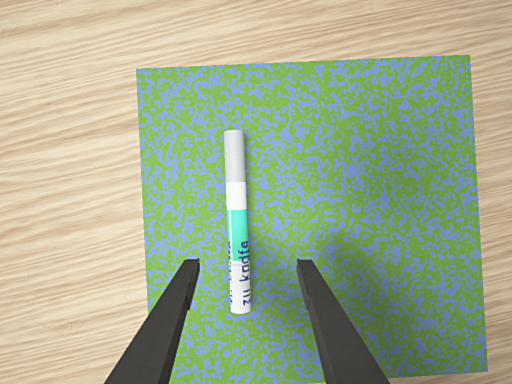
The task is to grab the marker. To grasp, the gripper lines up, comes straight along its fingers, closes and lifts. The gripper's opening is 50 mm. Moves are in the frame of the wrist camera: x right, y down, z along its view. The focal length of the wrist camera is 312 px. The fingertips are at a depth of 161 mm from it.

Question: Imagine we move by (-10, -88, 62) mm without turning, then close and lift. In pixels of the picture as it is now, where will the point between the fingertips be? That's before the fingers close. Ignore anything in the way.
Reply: (236, 122)

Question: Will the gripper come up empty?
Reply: Yes.

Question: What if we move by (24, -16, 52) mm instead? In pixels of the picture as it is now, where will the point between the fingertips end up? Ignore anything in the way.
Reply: (285, 223)

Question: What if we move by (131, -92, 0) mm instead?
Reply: (502, 85)

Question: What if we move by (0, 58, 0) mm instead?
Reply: (248, 376)

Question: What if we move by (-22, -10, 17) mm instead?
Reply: (210, 240)
